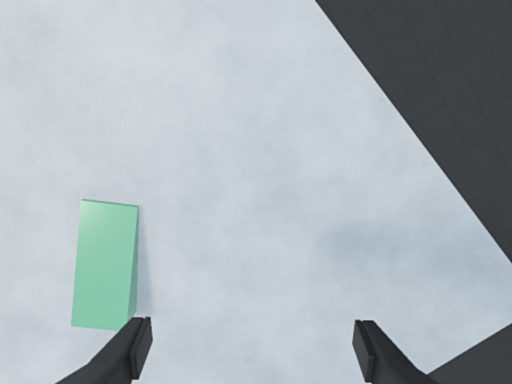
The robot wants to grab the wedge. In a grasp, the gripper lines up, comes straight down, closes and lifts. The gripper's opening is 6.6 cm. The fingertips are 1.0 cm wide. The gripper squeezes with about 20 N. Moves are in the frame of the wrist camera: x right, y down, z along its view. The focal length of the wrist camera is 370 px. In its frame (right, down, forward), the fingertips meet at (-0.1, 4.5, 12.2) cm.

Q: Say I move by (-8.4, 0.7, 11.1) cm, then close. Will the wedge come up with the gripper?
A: Yes.
